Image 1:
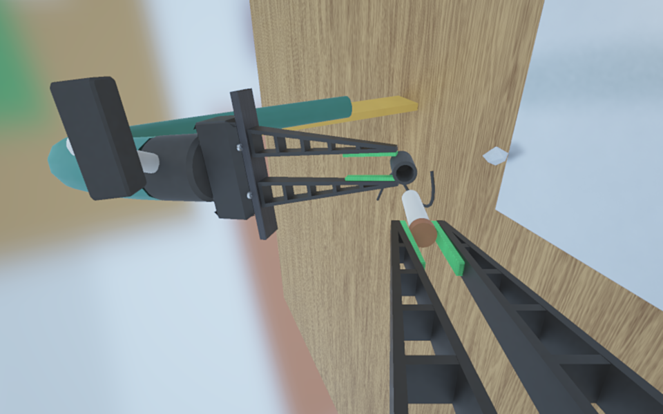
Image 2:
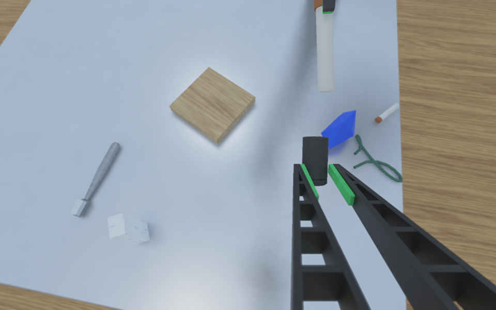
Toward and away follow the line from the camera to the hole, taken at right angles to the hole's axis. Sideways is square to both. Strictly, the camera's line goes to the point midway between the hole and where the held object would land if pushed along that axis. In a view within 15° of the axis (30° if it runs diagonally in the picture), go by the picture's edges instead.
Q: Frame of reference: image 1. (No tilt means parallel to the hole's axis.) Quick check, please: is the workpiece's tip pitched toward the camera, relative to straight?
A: No
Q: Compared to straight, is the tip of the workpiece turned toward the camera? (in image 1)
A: No
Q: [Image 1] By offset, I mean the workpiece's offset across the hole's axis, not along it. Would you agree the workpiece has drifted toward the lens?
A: No
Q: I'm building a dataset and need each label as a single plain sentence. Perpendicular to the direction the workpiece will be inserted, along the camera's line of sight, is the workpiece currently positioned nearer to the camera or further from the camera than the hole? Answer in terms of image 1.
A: It is positioned further from the camera.
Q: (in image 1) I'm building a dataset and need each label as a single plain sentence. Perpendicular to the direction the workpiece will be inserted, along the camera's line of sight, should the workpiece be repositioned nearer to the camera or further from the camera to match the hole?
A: It should be repositioned nearer to the camera.
